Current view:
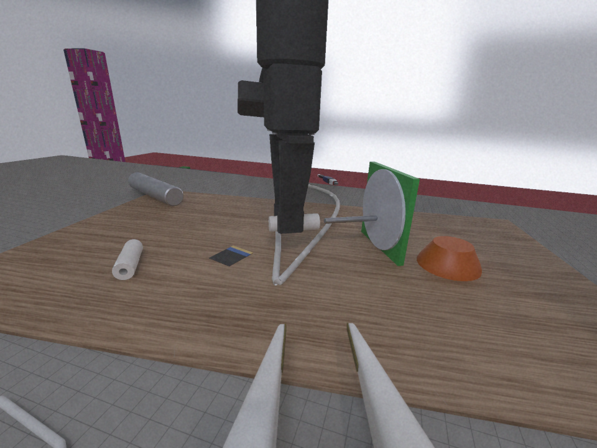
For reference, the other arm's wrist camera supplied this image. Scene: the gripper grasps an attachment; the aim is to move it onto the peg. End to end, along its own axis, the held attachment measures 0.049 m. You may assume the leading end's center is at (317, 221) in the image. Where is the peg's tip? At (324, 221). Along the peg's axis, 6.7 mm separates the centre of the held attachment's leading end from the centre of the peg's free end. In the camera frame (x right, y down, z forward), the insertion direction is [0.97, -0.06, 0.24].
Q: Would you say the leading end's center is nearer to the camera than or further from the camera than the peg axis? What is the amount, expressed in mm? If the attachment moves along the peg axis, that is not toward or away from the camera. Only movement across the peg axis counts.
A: Hard to tell from this view: somewhere between 4.0 mm nearer and 10.0 mm further. A closer look or another angle would help.
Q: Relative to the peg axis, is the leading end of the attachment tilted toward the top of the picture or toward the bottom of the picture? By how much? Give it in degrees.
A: 0 deg
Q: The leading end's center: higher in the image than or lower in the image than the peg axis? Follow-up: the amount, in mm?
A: 0.0 mm
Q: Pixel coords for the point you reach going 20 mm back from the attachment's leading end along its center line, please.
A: (298, 222)
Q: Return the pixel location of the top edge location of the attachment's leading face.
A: (317, 213)
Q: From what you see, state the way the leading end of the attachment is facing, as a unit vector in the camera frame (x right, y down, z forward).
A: [0.97, -0.06, 0.24]
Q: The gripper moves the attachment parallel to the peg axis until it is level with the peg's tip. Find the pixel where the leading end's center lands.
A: (324, 221)
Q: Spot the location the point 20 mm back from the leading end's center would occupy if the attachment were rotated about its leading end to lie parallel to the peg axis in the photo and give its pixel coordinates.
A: (298, 222)
